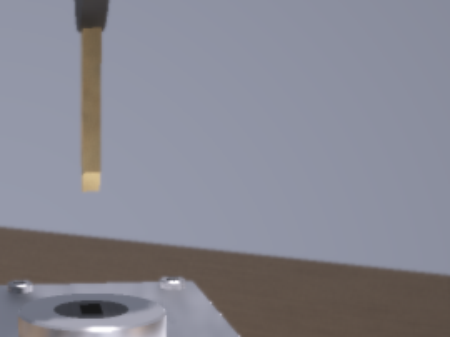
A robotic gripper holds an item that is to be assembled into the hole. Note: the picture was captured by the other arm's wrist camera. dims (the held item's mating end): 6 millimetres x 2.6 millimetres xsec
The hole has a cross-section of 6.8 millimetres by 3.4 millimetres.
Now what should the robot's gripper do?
It's lined up and straight, so guide it straight in.

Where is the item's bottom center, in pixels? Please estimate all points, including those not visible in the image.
[90, 190]

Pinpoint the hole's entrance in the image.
[91, 309]

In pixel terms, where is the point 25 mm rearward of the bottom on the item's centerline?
[90, 18]

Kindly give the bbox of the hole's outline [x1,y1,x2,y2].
[79, 304, 103, 314]

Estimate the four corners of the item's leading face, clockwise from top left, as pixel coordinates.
[81, 190], [98, 189], [99, 191], [82, 191]

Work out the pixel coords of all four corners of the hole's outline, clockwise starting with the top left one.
[79, 304], [99, 304], [103, 314], [81, 314]

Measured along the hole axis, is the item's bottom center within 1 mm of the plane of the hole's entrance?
no

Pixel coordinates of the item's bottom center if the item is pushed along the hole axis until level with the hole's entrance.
[89, 309]

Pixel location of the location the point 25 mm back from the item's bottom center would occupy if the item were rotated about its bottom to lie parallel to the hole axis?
[90, 18]
